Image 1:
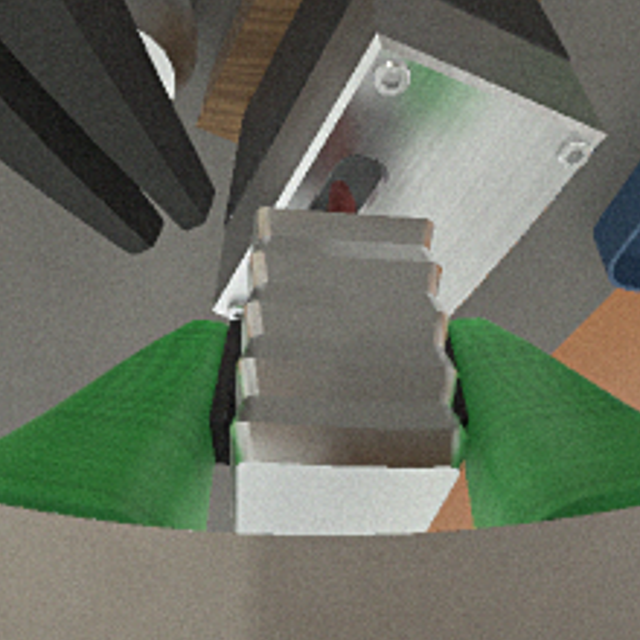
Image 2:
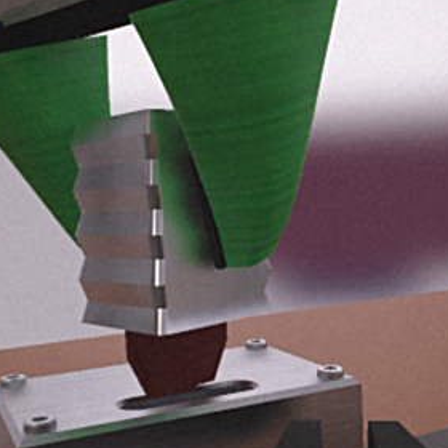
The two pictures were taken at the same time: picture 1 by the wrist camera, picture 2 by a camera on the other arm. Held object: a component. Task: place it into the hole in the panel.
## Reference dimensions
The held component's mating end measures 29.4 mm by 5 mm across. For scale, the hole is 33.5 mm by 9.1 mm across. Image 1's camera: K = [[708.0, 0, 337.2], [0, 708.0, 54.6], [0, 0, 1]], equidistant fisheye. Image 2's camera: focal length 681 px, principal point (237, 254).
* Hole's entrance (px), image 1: (331, 218)
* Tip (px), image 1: (334, 218)
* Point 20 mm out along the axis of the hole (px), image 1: (331, 293)
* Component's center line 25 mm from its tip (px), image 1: (335, 317)
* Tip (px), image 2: (182, 387)
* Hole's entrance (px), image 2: (189, 394)
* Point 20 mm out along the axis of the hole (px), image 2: (185, 310)
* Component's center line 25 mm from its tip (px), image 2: (176, 282)
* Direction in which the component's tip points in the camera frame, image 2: [0.05, 1.00, 0.08]
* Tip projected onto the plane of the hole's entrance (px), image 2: (182, 395)
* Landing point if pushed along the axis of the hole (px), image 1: (334, 211)
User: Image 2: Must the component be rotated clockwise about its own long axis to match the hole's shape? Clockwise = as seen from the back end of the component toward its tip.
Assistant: Yes
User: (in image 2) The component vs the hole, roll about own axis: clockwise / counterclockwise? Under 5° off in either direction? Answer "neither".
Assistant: Counterclockwise
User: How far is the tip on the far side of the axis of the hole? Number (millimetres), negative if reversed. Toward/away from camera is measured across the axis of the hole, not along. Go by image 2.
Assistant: -1
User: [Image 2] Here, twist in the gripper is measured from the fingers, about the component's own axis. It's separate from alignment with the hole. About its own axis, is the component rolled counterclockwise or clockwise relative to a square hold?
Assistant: Clockwise
